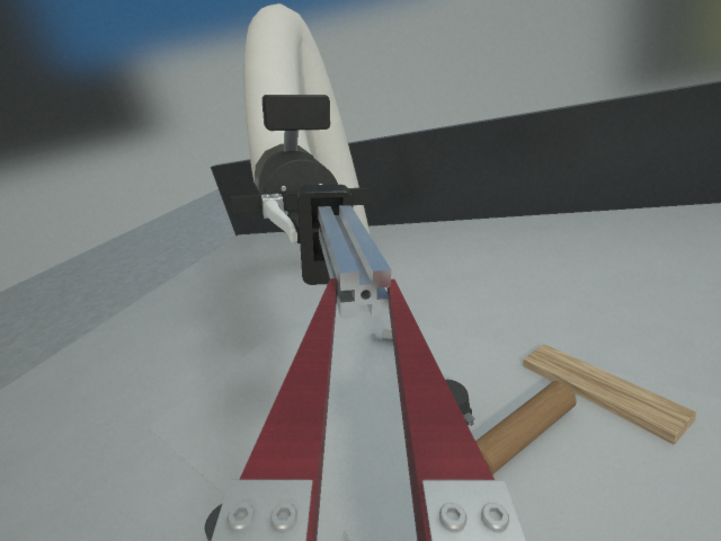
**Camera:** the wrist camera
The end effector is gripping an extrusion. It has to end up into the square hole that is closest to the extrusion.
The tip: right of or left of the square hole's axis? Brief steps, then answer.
Tip at [334, 222], square hole at [327, 213]
Gap along the axis ≈ 20.7 mm
Pushed straight in, it lands at [333, 212]
Its miss has a component of 5.5 px right
Scale that way ≈ 1.52 px/mm
Offset = 5.5 / 1.52 = 3.6 mm
Answer: right
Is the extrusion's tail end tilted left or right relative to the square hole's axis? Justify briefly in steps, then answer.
Tip at [334, 222]
50 mm back along its center line: [347, 251]
If it were straight, that would be at [341, 251]
The difference has a component of 6.4 px right
At about 2.0 px/mm, that's 6.4 / 2.0 = 3.2 mm
Its tail end leans asin(3.2 / 50) = 4° that way, so its tip points left
Answer: right
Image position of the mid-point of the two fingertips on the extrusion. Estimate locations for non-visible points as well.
[362, 284]
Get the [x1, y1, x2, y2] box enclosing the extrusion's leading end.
[318, 205, 351, 238]
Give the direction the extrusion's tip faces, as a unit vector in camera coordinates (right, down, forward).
[-0.18, -0.40, 0.90]
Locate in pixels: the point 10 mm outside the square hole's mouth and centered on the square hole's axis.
[328, 217]
